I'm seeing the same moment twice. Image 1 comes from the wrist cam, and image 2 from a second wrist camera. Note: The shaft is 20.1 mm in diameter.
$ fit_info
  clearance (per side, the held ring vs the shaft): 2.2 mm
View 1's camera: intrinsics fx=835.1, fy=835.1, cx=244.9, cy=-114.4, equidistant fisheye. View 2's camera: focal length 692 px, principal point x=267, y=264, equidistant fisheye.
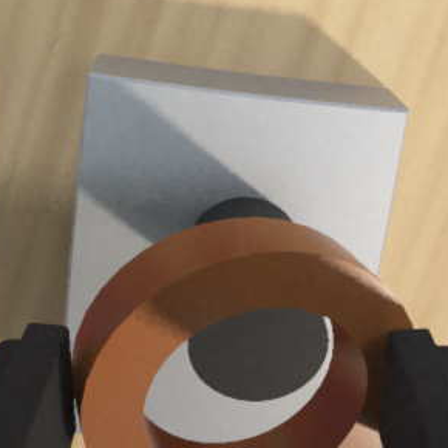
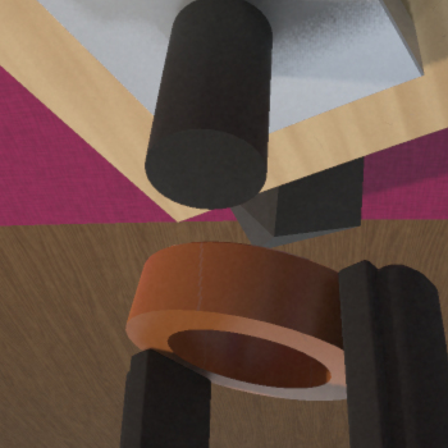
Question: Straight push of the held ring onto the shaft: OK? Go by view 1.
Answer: Not yet. Swing the held ring's rear end 13.1° left, pivoting on its leading end. Move the held ring 3 mm right and 11 mm farther from the camera. Then push it straight on.
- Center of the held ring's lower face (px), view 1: x=233, y=360
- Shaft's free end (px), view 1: x=258, y=346
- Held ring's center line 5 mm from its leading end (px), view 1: x=245, y=382
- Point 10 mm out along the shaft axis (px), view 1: x=264, y=383
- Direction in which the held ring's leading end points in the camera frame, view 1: [-0.28, 0.01, 0.96]
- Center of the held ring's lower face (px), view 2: x=262, y=300
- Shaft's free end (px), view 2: x=205, y=172
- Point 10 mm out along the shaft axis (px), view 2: x=200, y=221
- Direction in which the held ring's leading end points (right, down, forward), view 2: [0.21, -0.89, 0.41]
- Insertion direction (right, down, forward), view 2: [0.03, -0.84, 0.55]
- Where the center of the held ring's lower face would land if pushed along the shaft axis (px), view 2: x=267, y=194
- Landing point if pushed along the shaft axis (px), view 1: x=226, y=283
